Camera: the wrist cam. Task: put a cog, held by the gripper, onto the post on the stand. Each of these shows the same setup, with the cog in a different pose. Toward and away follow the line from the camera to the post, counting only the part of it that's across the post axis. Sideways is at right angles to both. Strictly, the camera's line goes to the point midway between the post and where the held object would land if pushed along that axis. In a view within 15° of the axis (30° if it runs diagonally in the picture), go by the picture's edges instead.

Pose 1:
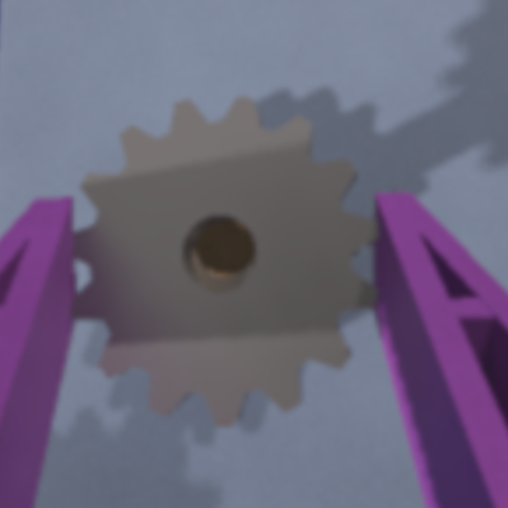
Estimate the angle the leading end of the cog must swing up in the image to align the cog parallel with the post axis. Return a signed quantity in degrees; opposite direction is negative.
0
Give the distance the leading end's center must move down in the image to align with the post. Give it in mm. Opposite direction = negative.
-2.3
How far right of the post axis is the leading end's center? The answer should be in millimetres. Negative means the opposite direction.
0.2
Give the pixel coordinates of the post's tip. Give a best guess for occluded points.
(225, 241)
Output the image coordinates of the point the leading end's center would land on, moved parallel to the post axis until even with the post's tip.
(227, 258)
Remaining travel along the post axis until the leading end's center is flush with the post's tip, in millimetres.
Unclear when looking along the axis: probably 6 to 21 mm. A look from the side would help.

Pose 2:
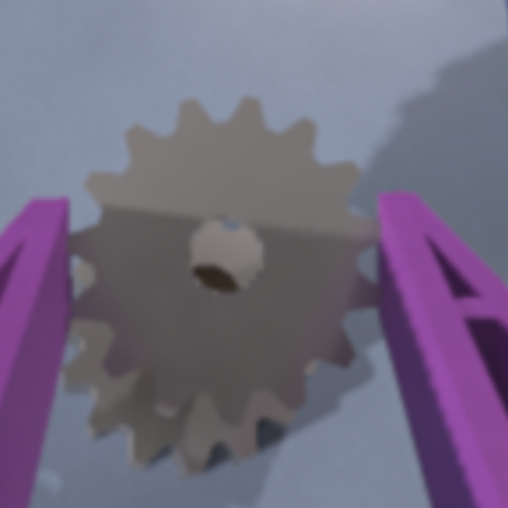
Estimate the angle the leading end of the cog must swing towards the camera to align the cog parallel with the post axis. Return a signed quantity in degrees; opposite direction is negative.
16
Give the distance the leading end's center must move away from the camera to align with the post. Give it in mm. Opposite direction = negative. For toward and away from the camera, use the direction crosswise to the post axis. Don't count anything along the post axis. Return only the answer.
-4.4
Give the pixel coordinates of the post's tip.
(207, 297)
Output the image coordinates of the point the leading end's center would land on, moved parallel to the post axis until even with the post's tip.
(219, 266)
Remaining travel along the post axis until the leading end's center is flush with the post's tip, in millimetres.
Unclear when looking along the axis: probably 2 to 18 mm. A look from the side would help.

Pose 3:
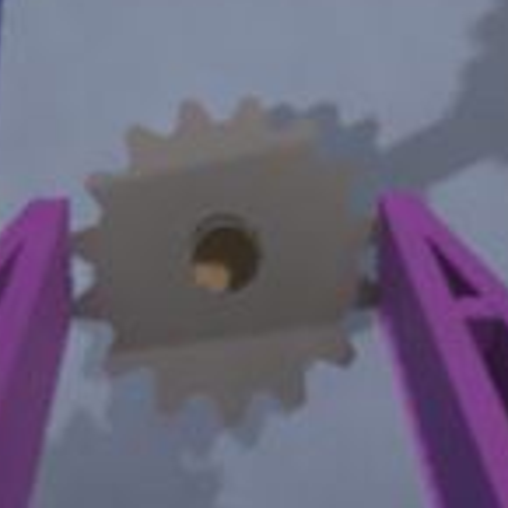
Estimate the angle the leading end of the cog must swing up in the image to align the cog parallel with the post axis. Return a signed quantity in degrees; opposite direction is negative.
0
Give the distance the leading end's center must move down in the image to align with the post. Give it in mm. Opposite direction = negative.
0.0
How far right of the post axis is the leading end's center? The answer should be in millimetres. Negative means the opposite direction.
0.0
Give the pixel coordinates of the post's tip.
(224, 257)
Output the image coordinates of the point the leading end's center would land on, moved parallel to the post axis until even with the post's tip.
(224, 257)
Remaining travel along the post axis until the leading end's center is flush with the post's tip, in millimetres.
Unclear when looking along the axis: probably 5 to 21 mm. A look from the side would help.

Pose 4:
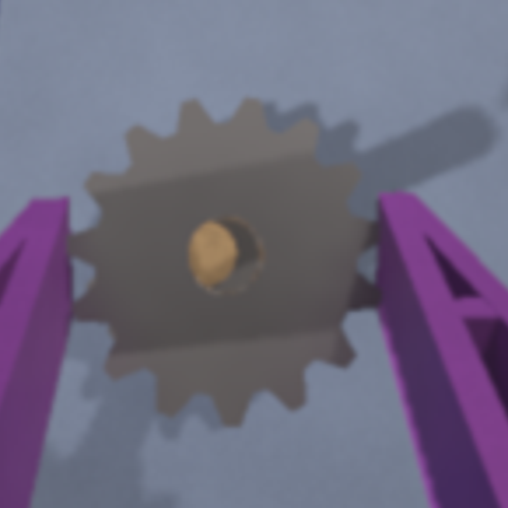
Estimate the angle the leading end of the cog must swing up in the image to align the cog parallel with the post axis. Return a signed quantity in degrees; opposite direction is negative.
0
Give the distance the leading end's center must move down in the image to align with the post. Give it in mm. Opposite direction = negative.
0.0
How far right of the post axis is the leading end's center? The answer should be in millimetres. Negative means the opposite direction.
2.2
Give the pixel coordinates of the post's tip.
(205, 253)
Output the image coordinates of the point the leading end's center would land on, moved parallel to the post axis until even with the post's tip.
(220, 253)
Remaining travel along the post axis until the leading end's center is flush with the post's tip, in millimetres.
Unclear when looking along the axis: probably 12 to 29 mm. A look from the side would help.

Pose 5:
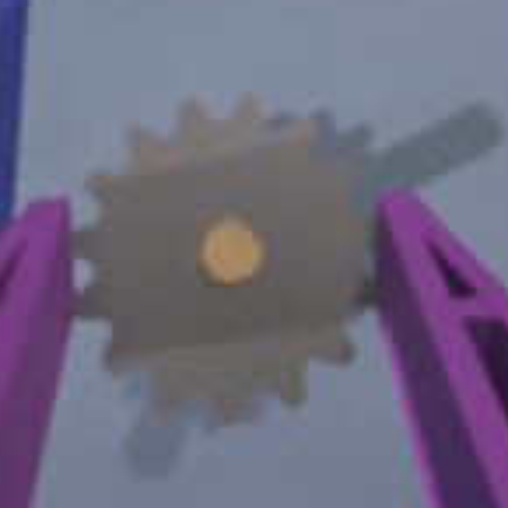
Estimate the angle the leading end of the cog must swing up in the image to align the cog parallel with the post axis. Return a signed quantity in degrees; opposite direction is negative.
4
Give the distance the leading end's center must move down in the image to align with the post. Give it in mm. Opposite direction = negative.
-1.7
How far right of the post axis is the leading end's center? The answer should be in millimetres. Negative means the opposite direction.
-1.3
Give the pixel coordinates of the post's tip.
(232, 251)
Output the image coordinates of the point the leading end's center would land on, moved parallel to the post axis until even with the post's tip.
(224, 262)
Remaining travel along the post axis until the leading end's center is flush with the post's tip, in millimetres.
Unclear when looking along the axis: probably 23 to 41 mm. A look from the side would help.

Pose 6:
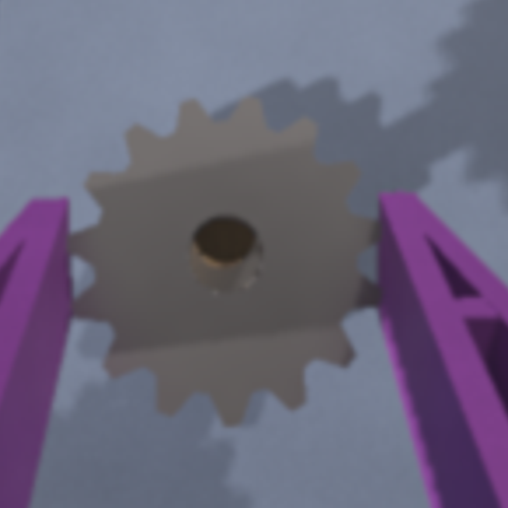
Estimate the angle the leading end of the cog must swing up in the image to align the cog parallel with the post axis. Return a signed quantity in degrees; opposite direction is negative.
0
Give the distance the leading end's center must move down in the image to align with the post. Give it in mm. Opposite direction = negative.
-3.6
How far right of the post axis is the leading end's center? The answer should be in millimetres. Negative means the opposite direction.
0.1
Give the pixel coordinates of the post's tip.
(224, 229)
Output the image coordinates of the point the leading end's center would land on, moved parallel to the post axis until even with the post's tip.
(225, 256)
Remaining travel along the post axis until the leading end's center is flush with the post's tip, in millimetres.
Unclear when looking along the axis: probably 1 to 17 mm. A look from the side would help.

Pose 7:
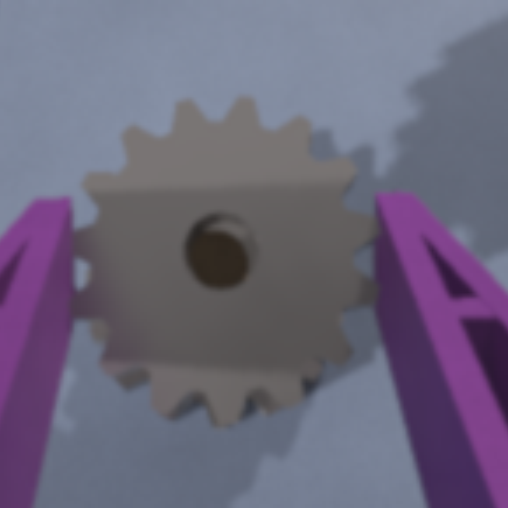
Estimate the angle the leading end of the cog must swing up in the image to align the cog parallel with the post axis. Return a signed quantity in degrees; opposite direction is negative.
-4
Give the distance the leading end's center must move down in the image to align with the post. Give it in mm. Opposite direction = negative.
0.3
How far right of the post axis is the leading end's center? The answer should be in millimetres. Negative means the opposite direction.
1.4
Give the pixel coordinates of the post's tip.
(214, 263)
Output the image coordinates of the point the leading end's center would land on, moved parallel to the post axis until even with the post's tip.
(225, 261)
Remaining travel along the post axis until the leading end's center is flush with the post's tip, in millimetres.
Unclear when looking along the axis: probably 0 to 14 mm. A look from the side would help.

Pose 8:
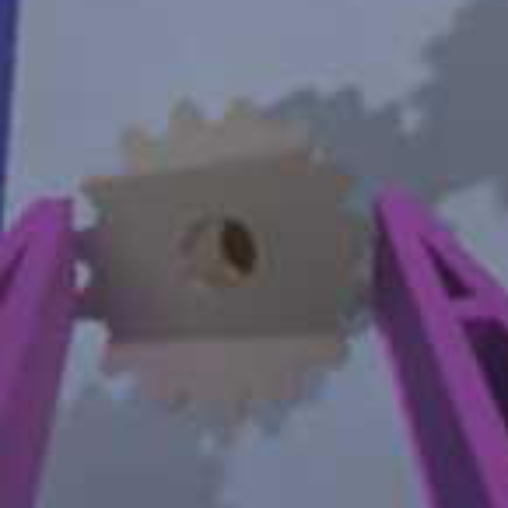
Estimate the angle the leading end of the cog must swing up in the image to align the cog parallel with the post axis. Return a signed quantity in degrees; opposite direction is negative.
0
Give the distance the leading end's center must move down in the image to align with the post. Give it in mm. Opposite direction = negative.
-2.0
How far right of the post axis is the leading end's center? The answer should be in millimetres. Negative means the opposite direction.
-3.5
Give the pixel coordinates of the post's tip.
(252, 241)
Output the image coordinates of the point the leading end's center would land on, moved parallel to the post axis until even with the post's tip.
(227, 256)
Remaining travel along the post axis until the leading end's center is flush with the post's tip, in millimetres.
Unclear when looking along the axis: probably 2 to 17 mm. A look from the side would help.
